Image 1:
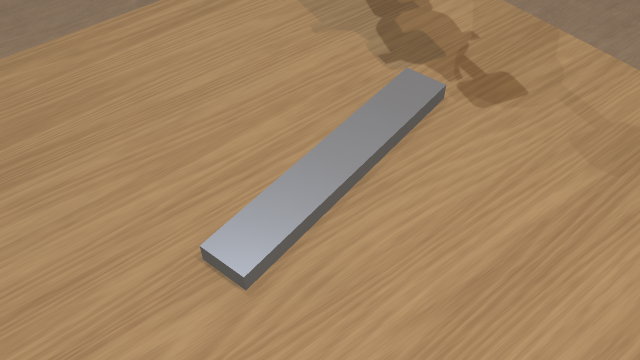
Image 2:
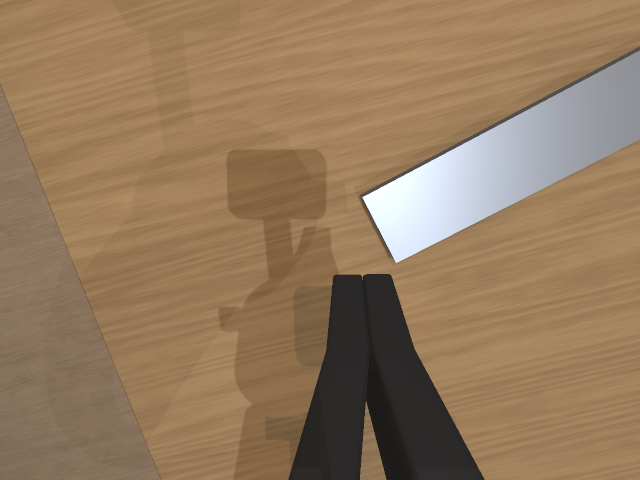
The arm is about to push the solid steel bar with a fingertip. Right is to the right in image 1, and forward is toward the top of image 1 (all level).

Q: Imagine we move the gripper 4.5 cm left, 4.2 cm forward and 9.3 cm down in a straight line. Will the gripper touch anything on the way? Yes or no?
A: No
